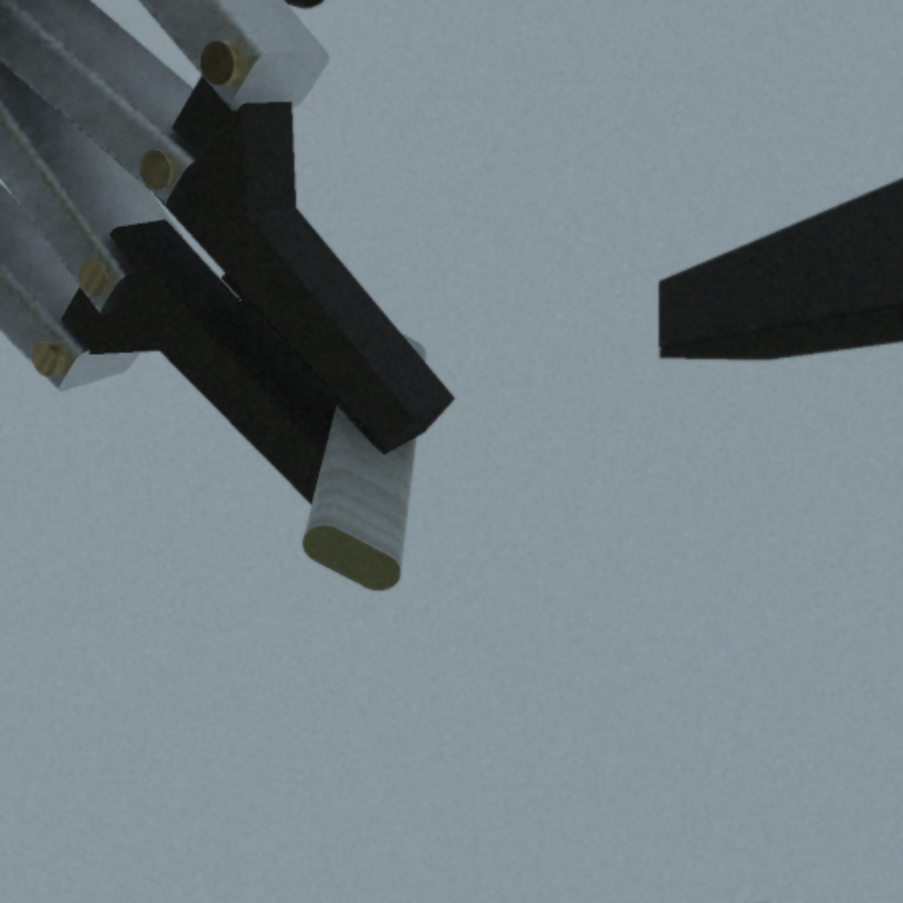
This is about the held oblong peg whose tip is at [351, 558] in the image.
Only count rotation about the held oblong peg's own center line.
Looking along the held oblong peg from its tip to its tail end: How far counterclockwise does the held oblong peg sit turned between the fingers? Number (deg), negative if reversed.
4
